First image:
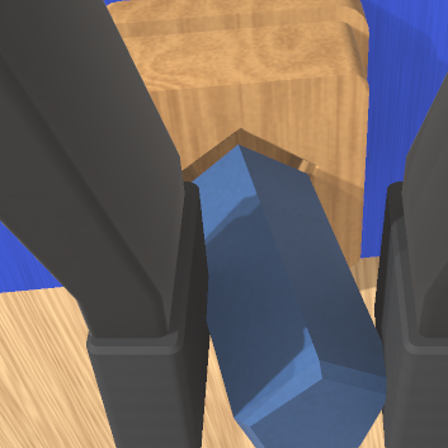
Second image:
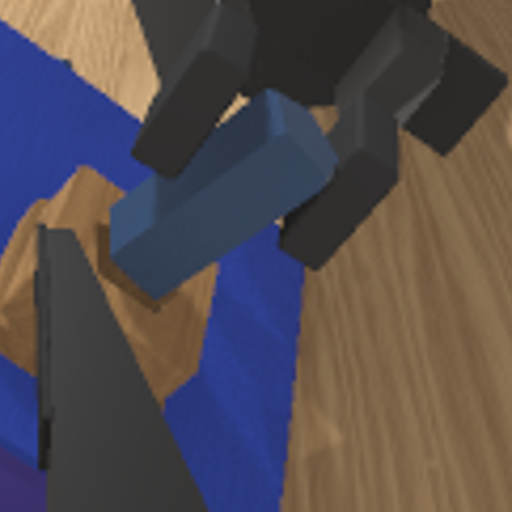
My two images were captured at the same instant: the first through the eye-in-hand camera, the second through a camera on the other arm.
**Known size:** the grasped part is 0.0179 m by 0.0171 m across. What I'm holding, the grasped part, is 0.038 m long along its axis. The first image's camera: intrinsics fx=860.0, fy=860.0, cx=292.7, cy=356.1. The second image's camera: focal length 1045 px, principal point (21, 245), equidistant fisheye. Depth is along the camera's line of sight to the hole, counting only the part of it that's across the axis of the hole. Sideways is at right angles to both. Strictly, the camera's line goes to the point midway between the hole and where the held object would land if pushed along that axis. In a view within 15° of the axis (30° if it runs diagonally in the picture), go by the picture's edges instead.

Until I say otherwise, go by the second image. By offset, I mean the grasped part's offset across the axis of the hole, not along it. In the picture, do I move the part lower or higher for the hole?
Move it lower in the picture.

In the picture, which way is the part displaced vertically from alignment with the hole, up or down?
Up

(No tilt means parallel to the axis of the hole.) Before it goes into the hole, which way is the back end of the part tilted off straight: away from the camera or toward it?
The back end is tilted 3° away from the camera.

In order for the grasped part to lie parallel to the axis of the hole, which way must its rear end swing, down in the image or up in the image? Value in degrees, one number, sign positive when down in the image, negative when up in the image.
-9

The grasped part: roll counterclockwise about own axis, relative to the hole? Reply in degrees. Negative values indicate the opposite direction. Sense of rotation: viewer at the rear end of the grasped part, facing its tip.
-1

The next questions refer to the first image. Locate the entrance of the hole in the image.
(246, 191)

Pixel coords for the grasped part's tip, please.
(239, 197)

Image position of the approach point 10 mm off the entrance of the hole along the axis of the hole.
(252, 243)

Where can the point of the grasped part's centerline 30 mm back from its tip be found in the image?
(300, 369)

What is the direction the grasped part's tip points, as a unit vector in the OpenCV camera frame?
[-0.26, -0.75, 0.61]

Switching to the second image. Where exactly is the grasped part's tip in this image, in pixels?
(137, 256)

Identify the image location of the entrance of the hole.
(136, 264)

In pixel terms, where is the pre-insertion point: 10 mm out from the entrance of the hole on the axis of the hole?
(171, 229)

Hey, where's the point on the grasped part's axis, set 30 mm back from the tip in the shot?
(271, 160)

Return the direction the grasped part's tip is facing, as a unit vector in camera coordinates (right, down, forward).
[-0.64, 0.50, 0.58]

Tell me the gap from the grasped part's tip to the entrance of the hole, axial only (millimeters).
1.3 mm

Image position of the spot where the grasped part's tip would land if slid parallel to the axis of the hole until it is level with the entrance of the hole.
(132, 260)

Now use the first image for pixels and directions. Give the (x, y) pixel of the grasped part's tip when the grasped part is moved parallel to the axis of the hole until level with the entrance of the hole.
(239, 190)
